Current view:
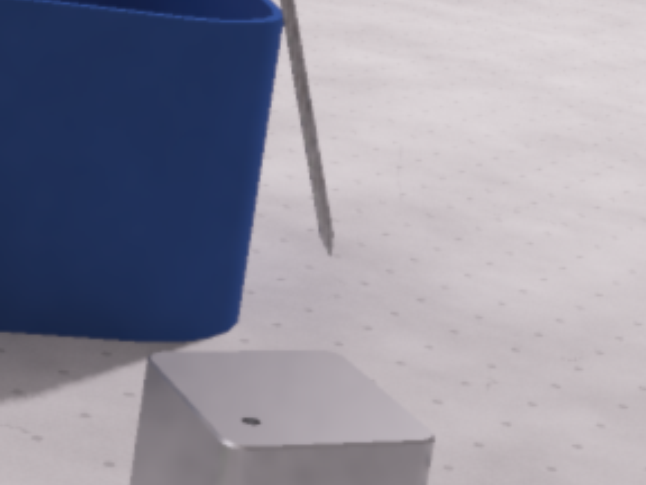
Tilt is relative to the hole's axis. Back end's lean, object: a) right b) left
b
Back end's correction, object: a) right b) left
a
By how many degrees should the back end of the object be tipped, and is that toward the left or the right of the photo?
18°, toward the right.
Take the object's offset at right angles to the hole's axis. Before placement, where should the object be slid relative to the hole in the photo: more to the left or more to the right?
It should be slid more to the left.
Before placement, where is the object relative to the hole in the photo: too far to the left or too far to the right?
It's too far to the right.
